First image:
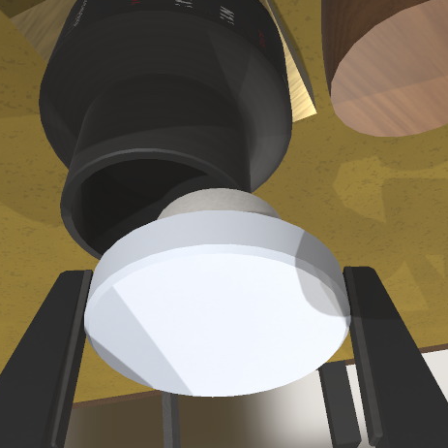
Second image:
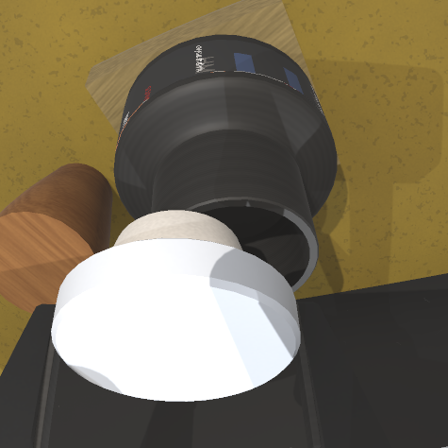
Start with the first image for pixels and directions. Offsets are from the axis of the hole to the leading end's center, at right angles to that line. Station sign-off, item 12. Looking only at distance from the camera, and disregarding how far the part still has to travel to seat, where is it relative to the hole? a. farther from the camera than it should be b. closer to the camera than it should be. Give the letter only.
a
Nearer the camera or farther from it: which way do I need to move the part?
Nearer the camera.
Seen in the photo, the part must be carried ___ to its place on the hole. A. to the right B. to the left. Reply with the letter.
B
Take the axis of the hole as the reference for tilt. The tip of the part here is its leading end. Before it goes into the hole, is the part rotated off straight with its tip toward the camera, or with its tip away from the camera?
It's rotated with its tip away from the camera.
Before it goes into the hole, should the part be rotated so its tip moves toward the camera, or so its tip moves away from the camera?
It should be rotated so its tip moves toward the camera.
